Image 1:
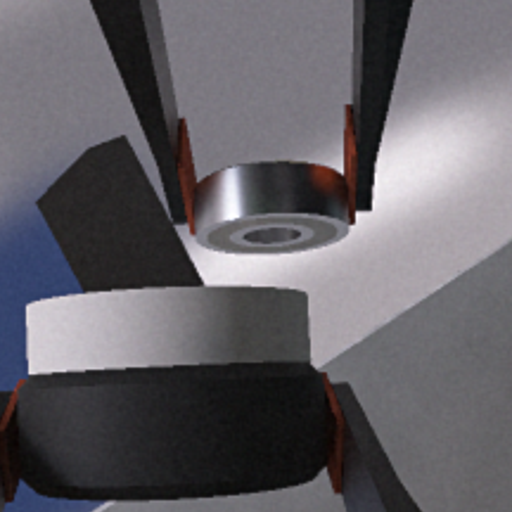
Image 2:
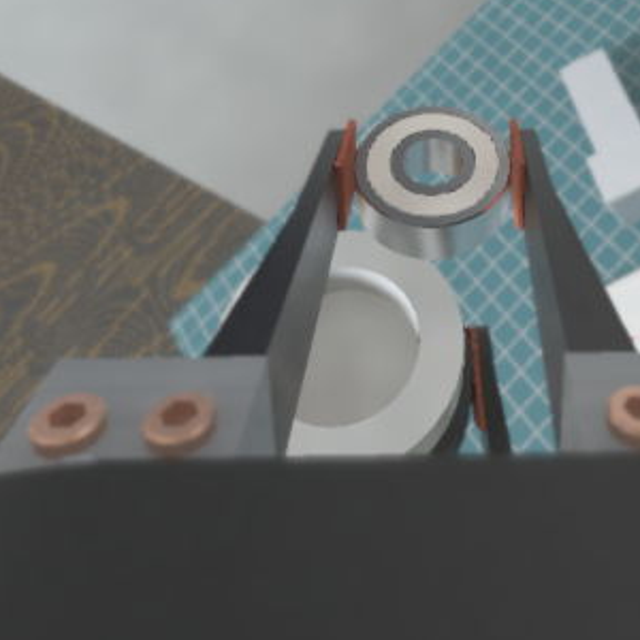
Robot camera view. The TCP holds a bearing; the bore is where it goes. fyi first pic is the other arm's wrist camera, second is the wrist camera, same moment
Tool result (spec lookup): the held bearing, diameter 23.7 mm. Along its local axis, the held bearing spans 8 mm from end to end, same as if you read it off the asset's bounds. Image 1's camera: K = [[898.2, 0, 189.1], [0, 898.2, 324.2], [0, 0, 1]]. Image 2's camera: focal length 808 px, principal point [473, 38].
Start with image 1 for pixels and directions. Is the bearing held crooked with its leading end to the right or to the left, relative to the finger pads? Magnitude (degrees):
0°

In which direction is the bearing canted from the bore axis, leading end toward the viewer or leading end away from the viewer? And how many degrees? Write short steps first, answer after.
Leading end at [272, 235]
10 mm back along its center line: [268, 174]
If it were straight, that would be at [268, 172]
The difference has a component of 1.6 px away from the viewer
At about 1.53 px/mm, that's 1.6 / 1.53 = 1.0 mm
Its tail end leans asin(1.0 / 10) = 6° that way, so its leading end points toward the viewer
=> Toward, 6°

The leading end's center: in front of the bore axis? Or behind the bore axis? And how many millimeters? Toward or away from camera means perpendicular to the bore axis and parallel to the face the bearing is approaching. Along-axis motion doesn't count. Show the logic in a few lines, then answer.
Image 1: leading end at [272, 235], bore at [167, 302]
Image 2: leading end at [433, 194], bore at [339, 342]
Let g be the gap along the axis, d the offset away from image 1's camera, and s the offset to the right in image 1
s ≈ 15.5 mm
In image 1 it looks 9.5 mm out along the axis: 1.0 g - 0.09 d + 0.01 s = 9.5
In image 2 it looks 16.3 mm out along the axis: 0.4 g + 0.89 d - 0.23 s = 16.3
Solving: g = 10.9 mm, d = 17.4 mm
=> Behind, 17.4 mm
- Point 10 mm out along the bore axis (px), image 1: [163, 229]
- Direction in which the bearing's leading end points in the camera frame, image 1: [0.03, 0.98, -0.17]
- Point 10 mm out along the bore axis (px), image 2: [331, 313]
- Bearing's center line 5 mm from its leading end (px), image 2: [433, 173]
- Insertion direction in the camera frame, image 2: [-0.02, 0.68, 0.73]
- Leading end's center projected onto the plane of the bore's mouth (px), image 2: [434, 230]
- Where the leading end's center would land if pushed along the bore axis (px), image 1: [275, 307]

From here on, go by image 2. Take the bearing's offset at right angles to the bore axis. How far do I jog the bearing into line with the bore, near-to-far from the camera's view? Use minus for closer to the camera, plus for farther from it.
-16.0 mm

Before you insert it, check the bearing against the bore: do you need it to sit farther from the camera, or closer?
Closer
